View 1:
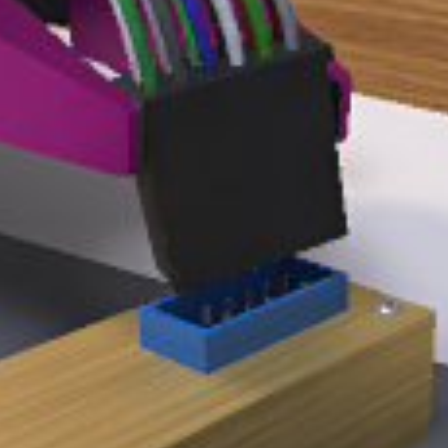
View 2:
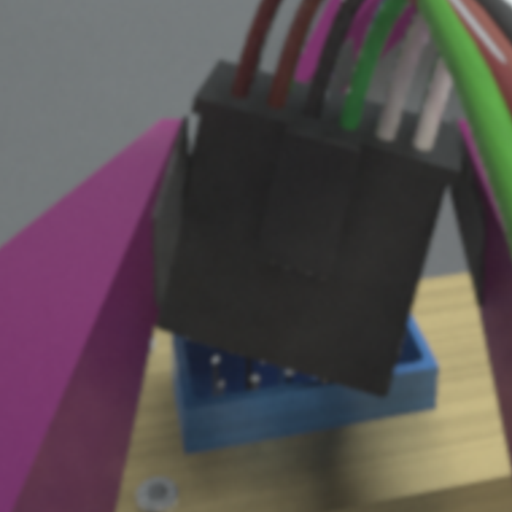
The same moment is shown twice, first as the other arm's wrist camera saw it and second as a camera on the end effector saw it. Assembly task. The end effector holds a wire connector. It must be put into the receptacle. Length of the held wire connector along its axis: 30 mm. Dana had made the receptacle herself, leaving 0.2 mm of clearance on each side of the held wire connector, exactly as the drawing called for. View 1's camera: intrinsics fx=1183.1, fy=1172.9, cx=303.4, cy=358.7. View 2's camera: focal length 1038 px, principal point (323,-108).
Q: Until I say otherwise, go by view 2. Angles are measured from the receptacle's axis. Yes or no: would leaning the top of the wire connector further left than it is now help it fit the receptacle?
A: yes
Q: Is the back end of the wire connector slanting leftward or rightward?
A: It slants rightward.
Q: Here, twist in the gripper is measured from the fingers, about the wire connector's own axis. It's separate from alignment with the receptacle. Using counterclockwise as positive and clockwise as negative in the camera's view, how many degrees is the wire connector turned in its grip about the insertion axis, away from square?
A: -9°
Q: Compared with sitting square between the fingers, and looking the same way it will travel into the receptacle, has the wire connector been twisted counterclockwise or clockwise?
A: clockwise
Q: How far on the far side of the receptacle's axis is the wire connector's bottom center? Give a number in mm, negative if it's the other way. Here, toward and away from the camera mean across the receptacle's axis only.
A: -3.4
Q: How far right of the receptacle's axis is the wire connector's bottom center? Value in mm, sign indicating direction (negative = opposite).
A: -3.1
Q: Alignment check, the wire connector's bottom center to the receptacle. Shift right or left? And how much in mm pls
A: Right, 3.1 mm
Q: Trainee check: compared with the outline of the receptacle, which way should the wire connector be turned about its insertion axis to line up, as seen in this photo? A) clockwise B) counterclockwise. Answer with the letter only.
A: B
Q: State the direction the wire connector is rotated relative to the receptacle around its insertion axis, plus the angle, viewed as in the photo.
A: clockwise, 24°
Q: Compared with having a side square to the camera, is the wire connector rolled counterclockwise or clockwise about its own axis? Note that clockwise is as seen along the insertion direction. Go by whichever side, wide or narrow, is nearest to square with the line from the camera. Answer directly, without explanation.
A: Clockwise
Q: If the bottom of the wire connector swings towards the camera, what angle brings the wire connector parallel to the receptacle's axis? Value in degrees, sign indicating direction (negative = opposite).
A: -2
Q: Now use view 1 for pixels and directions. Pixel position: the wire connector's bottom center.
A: (252,250)
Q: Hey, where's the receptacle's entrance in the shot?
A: (247,289)
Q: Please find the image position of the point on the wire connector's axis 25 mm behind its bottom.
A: (224,96)
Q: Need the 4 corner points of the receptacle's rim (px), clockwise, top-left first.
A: (151,307), (284,255), (337,273), (205,329)
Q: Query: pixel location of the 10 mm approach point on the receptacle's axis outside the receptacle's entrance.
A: (246,227)
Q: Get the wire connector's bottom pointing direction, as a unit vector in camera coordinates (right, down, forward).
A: [0.13, 0.82, 0.56]
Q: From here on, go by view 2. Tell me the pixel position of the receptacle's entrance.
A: (302,348)
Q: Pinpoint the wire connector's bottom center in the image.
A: (277,336)
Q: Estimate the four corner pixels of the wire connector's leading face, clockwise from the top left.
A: (178,276), (395,341), (387,401), (151,329)
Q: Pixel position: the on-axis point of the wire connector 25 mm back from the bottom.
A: (323,150)
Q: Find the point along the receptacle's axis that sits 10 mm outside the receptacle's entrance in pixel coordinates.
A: (303,278)
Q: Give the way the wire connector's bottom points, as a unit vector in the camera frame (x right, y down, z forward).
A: [-0.22, 0.95, 0.23]
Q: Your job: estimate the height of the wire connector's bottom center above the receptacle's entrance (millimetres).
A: 4.5 mm
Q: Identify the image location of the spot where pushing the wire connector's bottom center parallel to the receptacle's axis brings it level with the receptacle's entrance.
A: (276,367)
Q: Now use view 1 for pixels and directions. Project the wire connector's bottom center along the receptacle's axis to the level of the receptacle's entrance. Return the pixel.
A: (252,278)
